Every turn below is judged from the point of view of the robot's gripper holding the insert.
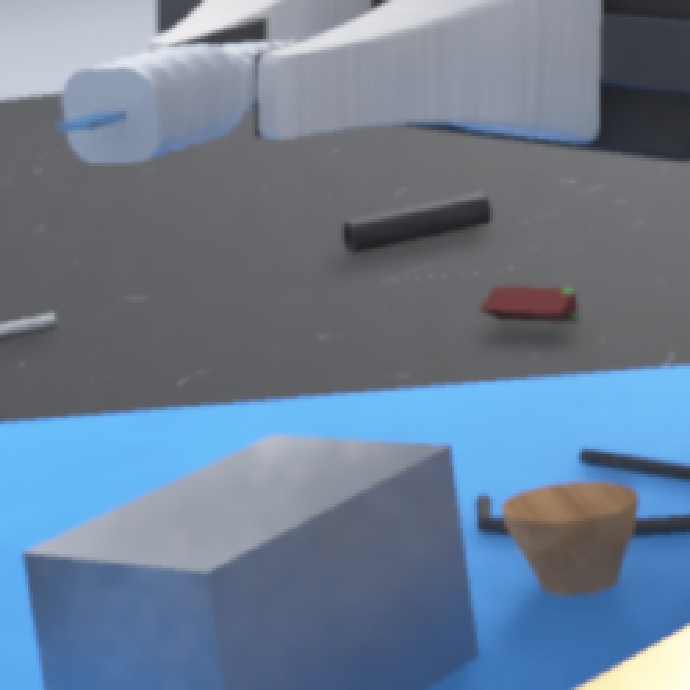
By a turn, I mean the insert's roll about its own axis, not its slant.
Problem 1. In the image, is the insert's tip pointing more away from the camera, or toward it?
toward

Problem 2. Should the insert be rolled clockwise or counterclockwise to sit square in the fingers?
counterclockwise
